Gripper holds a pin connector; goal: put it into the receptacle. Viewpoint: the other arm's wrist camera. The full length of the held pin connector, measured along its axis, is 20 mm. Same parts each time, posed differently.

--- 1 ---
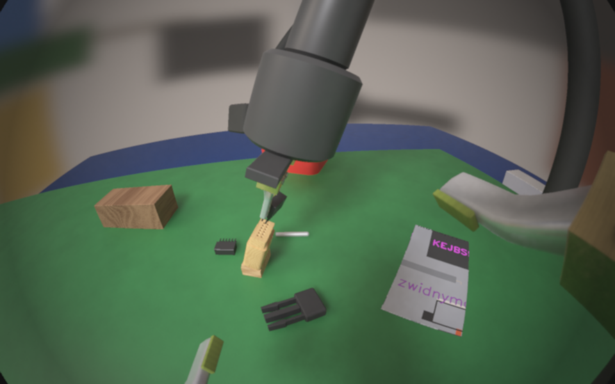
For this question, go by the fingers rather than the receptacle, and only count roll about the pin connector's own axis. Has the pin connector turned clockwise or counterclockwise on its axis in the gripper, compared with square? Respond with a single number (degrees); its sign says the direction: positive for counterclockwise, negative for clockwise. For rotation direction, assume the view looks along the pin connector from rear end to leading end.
-11
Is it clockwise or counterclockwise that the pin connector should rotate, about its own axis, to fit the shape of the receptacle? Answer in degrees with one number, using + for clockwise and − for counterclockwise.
-11
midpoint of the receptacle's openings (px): [263, 229]
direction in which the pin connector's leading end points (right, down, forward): [-0.44, 0.75, 0.49]
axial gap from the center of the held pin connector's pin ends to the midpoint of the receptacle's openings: 11 mm

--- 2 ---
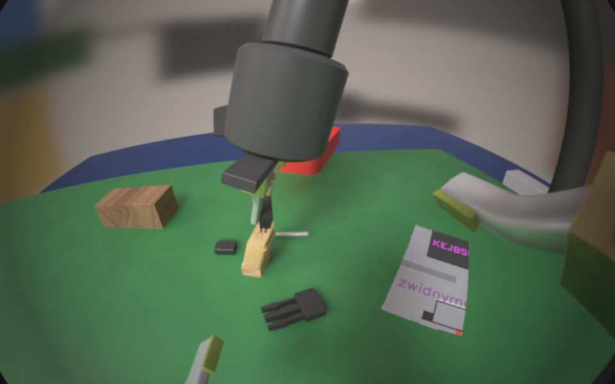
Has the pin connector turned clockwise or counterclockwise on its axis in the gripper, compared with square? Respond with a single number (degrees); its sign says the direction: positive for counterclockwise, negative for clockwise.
23
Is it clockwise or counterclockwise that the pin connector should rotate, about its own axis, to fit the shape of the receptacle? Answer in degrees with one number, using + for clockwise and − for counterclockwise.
23
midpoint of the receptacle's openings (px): [263, 229]
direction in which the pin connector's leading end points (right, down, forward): [-0.28, 0.72, 0.63]
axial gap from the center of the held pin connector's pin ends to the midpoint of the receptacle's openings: 13 mm

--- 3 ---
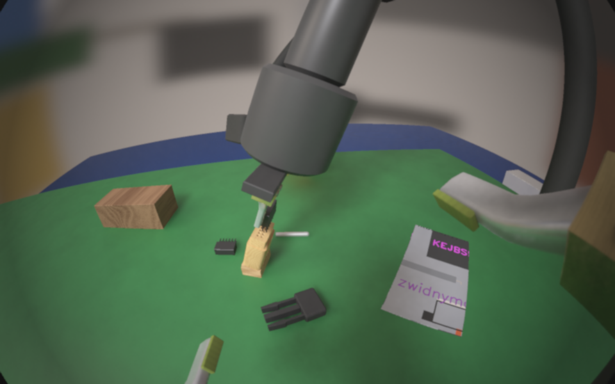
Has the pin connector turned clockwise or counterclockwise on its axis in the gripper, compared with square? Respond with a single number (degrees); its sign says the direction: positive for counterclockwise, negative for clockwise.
-1
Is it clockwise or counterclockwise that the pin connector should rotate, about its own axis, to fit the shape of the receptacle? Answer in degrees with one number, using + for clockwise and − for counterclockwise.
0
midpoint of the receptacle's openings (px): [263, 229]
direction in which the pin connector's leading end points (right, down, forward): [-0.15, 0.80, 0.57]
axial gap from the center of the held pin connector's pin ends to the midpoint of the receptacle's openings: 2 mm

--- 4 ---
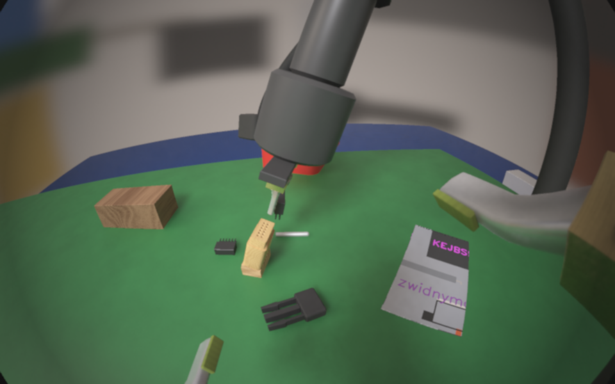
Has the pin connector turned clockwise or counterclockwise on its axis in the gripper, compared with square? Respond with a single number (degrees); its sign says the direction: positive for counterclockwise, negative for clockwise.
15
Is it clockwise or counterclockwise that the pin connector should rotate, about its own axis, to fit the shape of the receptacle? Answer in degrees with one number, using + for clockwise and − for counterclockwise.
15
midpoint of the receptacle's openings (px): [263, 229]
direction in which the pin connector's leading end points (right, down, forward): [-0.22, 0.82, 0.53]
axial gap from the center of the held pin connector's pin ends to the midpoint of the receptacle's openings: 1 mm

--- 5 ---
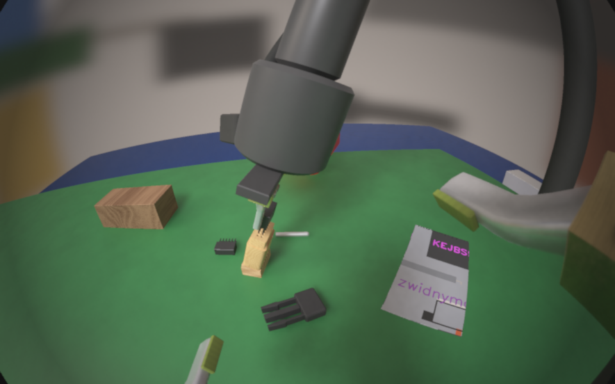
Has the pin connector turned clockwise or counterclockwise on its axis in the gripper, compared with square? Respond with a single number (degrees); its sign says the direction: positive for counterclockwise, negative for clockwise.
-1
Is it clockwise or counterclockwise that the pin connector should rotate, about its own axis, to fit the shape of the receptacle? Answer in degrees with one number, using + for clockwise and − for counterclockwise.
0
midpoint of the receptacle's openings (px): [263, 229]
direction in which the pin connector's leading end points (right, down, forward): [-0.31, 0.81, 0.49]
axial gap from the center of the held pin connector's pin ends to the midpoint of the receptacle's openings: 4 mm
